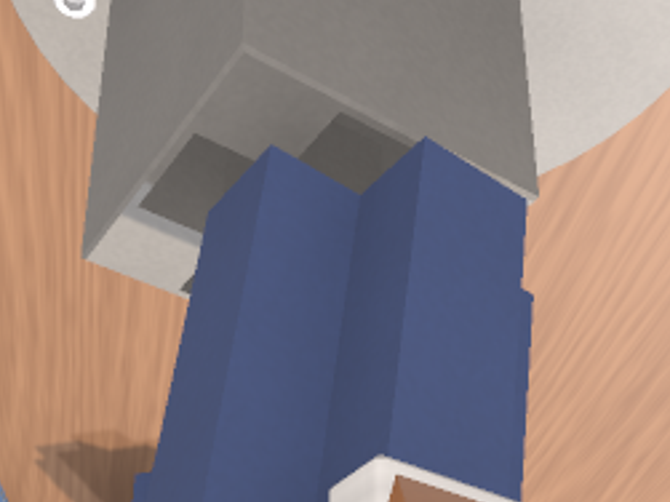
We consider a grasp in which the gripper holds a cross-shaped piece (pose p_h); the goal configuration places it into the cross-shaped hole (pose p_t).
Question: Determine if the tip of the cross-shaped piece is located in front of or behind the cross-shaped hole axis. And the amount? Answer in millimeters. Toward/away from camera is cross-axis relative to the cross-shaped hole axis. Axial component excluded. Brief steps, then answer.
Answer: Tip at [374, 254], cross-shaped hole at [302, 231]
Gap along the axis ≈ 5.1 mm
Pushed straight in, it lands at [373, 208]
Its miss has a component of 22.9 px toward the viewer
Scale that way ≈ 7.48 px/mm
Offset = 22.9 / 7.48 = 3.1 mm
=> 3.1 mm in front
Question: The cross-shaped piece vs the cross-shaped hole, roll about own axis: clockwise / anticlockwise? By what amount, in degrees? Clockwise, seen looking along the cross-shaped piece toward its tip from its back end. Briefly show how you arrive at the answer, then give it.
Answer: Across its tip, its midline runs from [238, 179] to [494, 320]
Matched to the cross-shaped hole, that would run from [238, 179] to [494, 320]
So it's rolled about 0°
=> 0°
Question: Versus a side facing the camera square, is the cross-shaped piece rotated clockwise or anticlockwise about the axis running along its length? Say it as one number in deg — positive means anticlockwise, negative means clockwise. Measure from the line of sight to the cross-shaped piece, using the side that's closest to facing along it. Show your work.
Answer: Across its tip, its midline runs from [238, 179] to [494, 320]
Square to the camera, that would run from [217, 233] to [531, 275]
So it's rolled about 31° clockwise
=> -31
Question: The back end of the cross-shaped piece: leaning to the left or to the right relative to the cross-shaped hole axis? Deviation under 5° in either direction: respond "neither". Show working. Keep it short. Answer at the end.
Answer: Tip at [374, 254]
20 mm back along its center line: [347, 452]
If it were straight, that would be at [378, 454]
The difference has a component of 30.6 px to the left
At about 12.56 px/mm, that's 30.6 / 12.56 = 2.4 mm
Its back end leans asin(2.4 / 20) = 7° that way, so its tip points to the right
=> Left
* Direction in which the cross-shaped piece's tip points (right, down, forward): [0.12, -0.89, 0.44]
